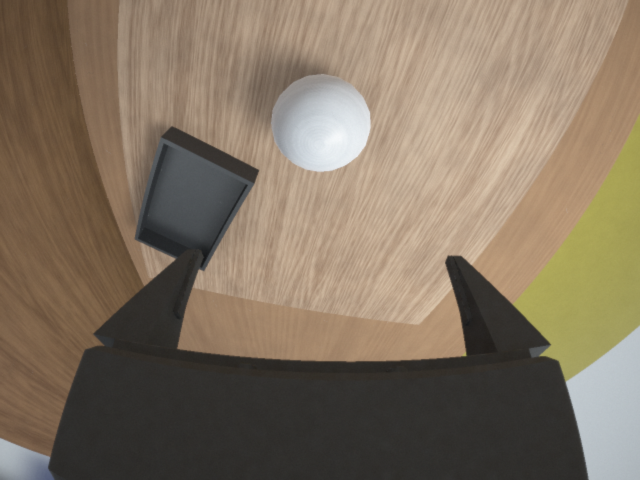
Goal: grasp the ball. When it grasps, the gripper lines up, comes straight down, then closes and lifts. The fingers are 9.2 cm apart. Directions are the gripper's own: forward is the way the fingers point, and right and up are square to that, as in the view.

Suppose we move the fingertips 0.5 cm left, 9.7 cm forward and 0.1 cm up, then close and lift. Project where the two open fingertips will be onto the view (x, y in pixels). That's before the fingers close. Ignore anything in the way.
[244, 137] and [393, 139]

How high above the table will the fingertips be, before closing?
5.2 cm

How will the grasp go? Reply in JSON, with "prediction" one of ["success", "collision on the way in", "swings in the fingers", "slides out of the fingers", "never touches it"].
{"prediction": "slides out of the fingers"}
